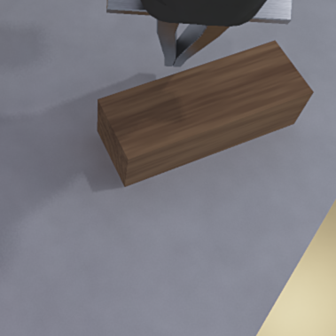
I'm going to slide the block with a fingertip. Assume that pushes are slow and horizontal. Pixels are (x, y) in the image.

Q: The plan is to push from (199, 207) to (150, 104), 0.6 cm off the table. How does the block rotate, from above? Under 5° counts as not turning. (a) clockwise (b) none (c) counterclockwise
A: a

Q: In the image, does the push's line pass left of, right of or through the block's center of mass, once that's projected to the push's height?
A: Left of it

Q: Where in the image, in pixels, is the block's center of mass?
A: (201, 112)
